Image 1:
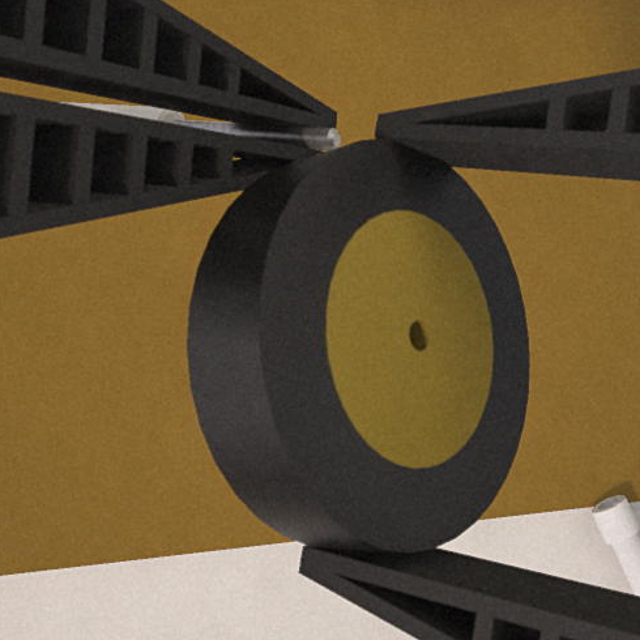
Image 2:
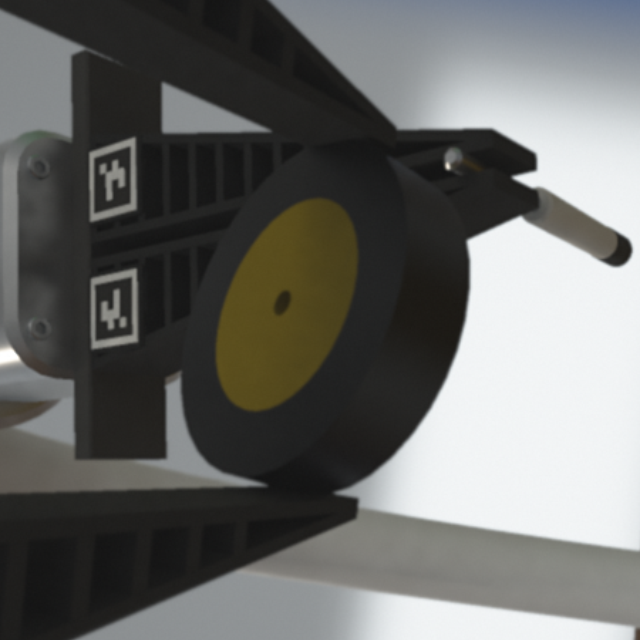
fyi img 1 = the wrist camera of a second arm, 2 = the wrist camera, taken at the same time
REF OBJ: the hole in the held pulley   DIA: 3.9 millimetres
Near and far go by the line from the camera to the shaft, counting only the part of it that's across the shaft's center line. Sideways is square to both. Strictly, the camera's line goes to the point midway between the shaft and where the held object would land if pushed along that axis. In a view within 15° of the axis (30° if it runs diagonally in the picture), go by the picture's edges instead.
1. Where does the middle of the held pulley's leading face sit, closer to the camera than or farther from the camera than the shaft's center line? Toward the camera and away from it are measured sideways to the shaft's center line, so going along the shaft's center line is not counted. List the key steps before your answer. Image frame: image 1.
Image 1: leading end at [346, 345], shaft at [336, 139]
Image 2: leading end at [351, 333], shaft at [450, 157]
Let g be the gap along the axis, d the offset away from image 1's camera, and s the offset downward in image 1
s ≈ 29.1 mm
In image 1 it looks 2.6 mm out along the axis: 0.85 g + 0.51 d - 0.07 s = 2.6
In image 2 it looks 1.4 mm out along the axis: 0.58 g - 0.69 d - 0.43 s = 1.4
Solving: g = 11.7 mm, d = -10.4 mm
So: closer
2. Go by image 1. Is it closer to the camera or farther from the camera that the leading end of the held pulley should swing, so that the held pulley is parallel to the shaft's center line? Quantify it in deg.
closer, 15 degrees
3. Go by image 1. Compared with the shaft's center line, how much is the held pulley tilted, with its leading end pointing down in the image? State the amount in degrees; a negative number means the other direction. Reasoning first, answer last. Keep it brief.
Leading end at [346, 345]
10 mm back along its center line: [402, 337]
If it were straight, that would be at [413, 356]
The difference has a component of 19.1 px up in the image
At about 7.78 px/mm, that's 19.1 / 7.78 = 2.5 mm
Its back end leans asin(2.5 / 10) = 14° that way, so its leading end points down in the image
So: 14
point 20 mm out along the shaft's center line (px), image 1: [457, 147]
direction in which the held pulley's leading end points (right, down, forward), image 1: [-0.81, 0.18, 0.55]
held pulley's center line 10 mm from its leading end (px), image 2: [298, 309]
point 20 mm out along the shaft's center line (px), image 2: [377, 115]
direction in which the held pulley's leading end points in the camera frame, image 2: [0.63, 0.27, 0.73]
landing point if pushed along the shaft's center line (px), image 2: [394, 342]
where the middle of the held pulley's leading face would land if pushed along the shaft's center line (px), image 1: [274, 334]
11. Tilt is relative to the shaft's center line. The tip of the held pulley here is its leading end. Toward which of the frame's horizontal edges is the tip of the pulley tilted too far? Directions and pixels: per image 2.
Toward the bottom edge
